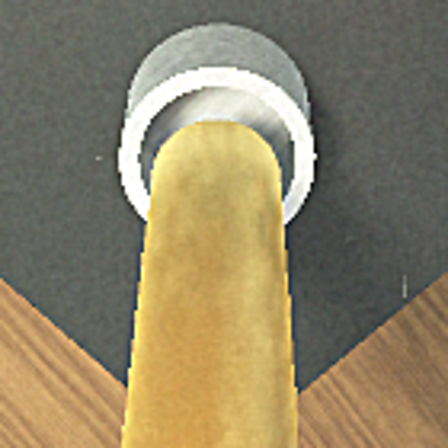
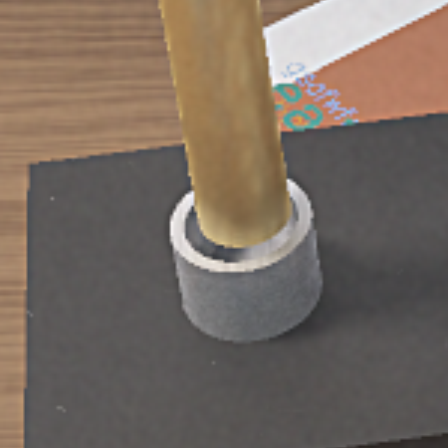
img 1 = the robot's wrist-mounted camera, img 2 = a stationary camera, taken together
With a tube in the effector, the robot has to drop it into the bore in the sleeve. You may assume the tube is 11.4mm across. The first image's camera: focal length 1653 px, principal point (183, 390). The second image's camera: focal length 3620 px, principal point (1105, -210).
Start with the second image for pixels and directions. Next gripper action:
It's lined up and straight, so guide it straight in.
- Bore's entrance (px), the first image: (217, 161)
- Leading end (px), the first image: (215, 180)
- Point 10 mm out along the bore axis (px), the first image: (216, 205)
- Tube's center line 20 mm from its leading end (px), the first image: (214, 277)
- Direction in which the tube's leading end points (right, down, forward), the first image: [0.02, -0.49, 0.87]
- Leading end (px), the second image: (244, 213)
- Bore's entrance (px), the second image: (241, 221)
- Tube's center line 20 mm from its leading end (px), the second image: (225, 98)
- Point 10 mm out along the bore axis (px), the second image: (231, 164)
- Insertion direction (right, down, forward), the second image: [-0.04, 0.77, 0.64]
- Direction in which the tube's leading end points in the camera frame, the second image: [-0.04, 0.77, 0.64]
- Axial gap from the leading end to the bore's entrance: 2 mm
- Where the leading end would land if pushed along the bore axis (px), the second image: (246, 224)
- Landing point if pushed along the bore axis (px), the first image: (216, 172)
